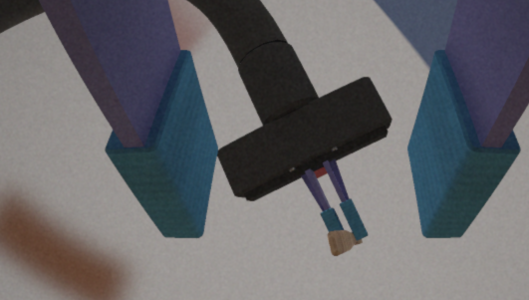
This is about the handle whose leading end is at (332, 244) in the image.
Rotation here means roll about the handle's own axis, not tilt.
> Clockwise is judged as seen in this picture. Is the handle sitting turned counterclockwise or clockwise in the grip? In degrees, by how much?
11.3° clockwise

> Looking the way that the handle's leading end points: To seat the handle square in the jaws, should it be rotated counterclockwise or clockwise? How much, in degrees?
11.3° clockwise
